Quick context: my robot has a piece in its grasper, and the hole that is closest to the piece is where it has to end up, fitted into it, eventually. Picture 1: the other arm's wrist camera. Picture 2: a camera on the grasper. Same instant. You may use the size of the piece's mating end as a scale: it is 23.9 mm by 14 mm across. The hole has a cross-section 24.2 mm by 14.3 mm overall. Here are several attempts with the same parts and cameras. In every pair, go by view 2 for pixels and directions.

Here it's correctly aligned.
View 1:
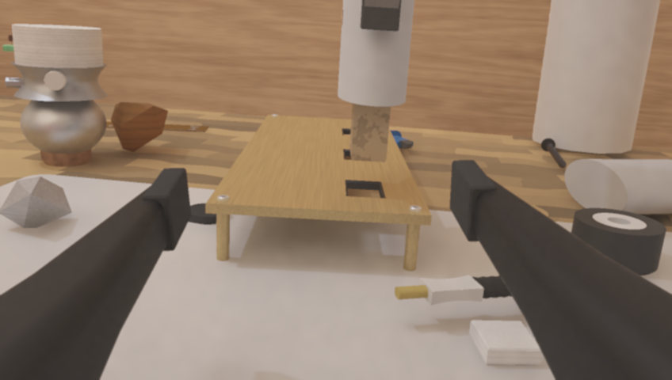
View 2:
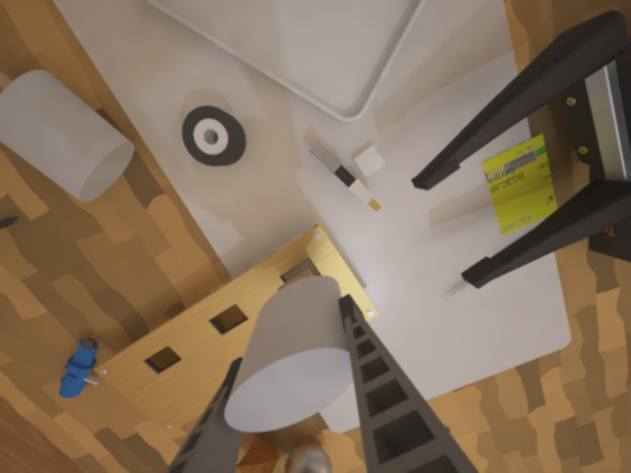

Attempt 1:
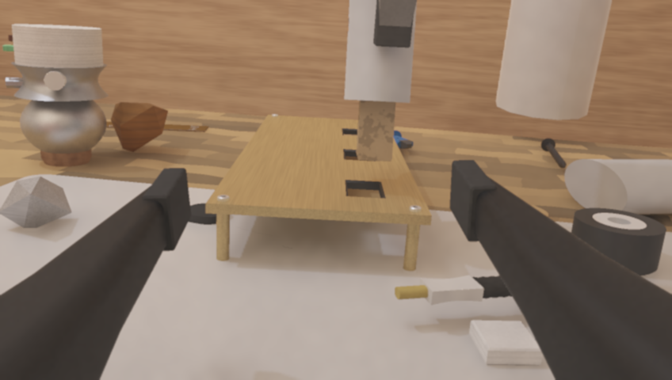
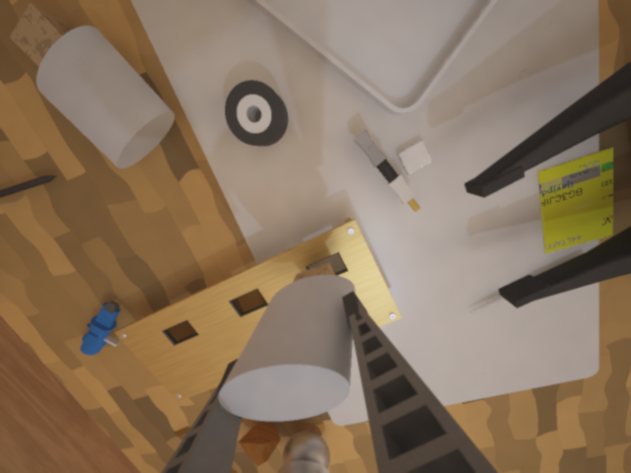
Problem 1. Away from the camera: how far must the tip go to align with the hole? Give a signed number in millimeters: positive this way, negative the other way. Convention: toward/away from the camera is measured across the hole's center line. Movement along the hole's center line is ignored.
0.0
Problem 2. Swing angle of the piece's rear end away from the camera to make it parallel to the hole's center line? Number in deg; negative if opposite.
-4
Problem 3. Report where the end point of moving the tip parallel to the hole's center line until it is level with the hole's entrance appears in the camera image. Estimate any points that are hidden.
(318, 268)
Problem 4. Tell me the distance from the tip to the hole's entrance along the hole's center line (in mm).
12.2 mm

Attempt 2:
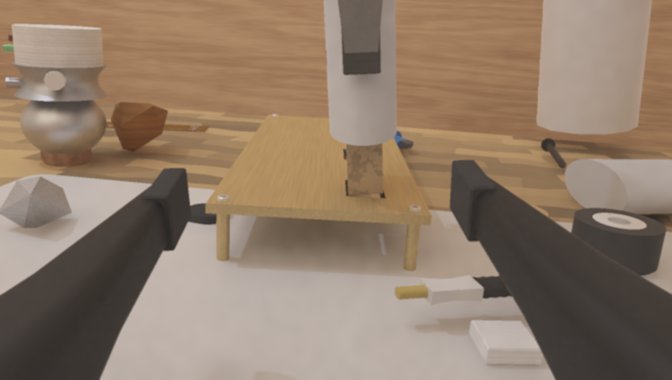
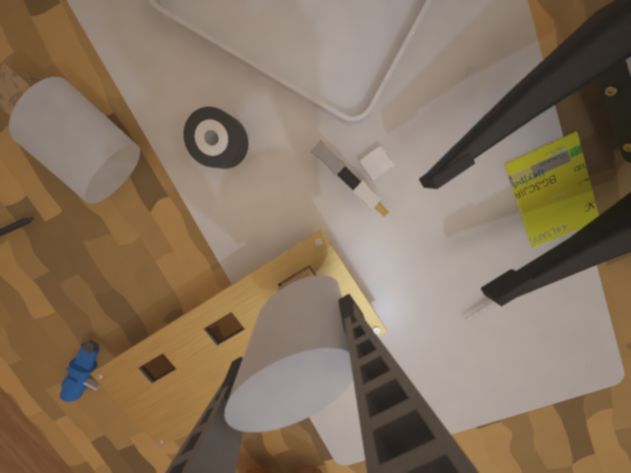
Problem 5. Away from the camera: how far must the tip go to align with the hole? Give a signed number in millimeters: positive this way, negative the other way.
0.0
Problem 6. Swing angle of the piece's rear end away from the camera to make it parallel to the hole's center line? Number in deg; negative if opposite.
-2
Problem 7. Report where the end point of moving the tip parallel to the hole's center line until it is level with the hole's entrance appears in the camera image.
(299, 284)
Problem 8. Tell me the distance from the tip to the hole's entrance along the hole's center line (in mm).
1.3 mm

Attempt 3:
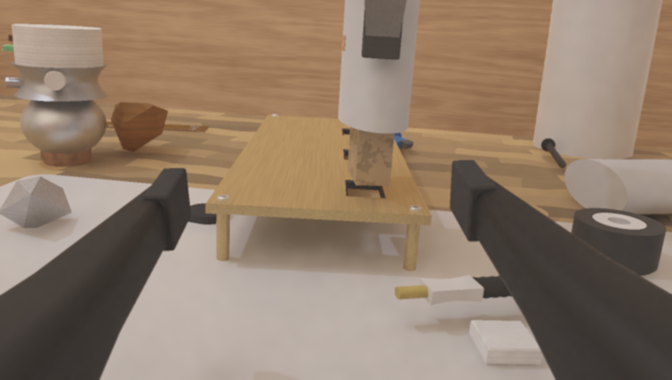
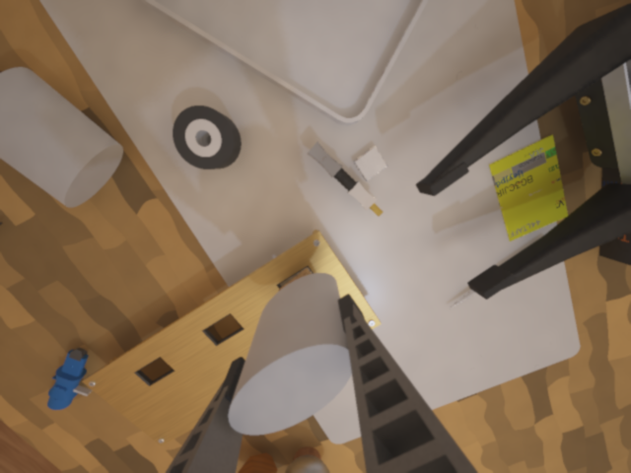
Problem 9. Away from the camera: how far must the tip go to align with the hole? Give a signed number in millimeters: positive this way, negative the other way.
1.9
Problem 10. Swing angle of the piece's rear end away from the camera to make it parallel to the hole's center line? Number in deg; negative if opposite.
0
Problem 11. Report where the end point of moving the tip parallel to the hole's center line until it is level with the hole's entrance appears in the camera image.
(300, 281)
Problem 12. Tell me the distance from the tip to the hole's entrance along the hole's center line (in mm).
5.1 mm

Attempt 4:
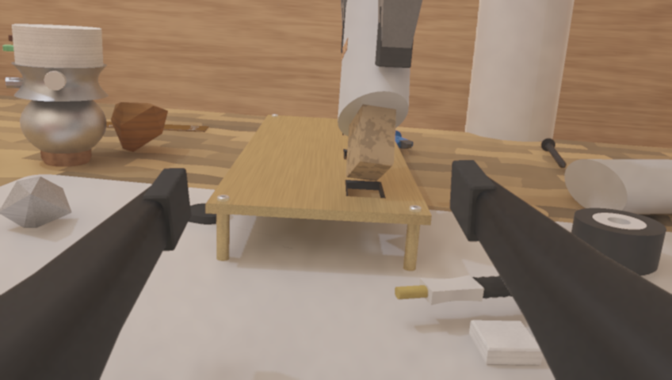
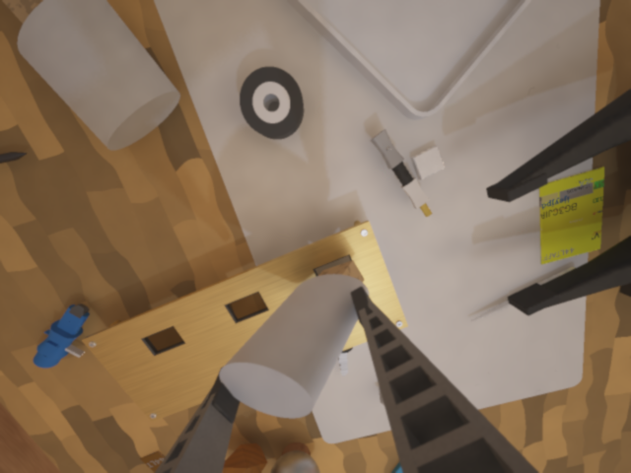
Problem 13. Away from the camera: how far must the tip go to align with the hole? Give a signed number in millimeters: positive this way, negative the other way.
1.6
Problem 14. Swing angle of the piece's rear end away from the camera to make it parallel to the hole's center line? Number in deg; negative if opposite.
-4
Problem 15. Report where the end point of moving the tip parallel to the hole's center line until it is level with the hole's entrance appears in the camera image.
(342, 268)
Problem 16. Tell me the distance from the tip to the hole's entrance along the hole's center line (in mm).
8.6 mm
